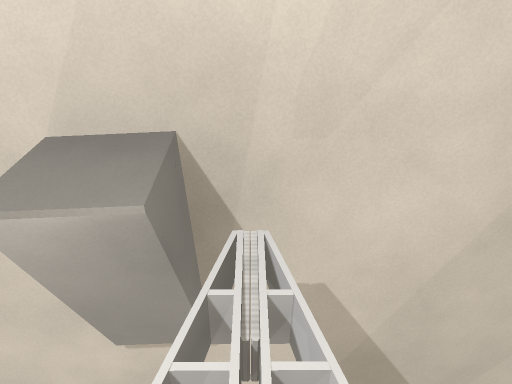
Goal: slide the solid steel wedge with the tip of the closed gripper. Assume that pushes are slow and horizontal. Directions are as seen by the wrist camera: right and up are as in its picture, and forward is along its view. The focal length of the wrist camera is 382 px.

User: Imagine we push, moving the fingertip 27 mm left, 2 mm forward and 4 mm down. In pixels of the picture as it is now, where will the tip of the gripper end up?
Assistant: (157, 261)

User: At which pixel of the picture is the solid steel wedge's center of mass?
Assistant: (122, 249)

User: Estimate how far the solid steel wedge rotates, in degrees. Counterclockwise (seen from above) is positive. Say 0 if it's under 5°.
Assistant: 0

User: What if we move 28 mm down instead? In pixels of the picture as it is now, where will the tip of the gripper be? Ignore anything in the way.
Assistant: (250, 347)

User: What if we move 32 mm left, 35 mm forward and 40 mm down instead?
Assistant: (167, 342)
